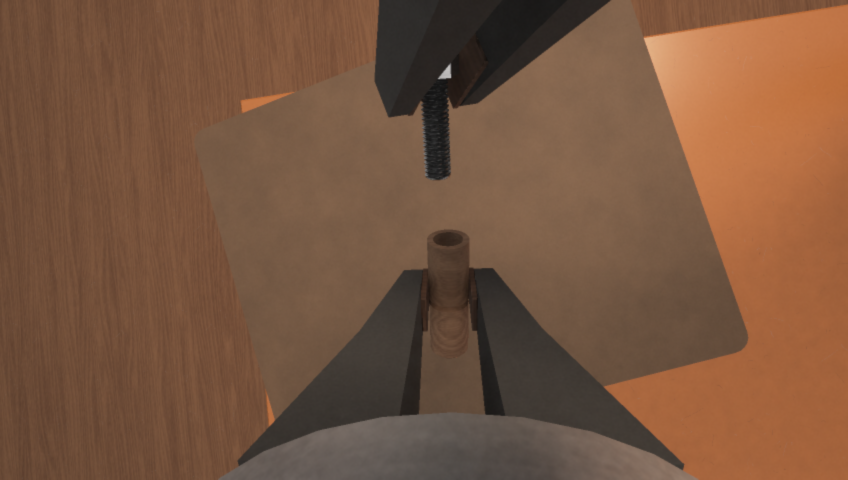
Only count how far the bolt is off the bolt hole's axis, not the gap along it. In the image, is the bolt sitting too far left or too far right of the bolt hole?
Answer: Left

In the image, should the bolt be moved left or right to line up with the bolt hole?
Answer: Right

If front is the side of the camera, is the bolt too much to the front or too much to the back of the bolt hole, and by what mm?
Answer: Too much to the back, 4.7 mm.

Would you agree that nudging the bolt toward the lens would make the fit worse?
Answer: No
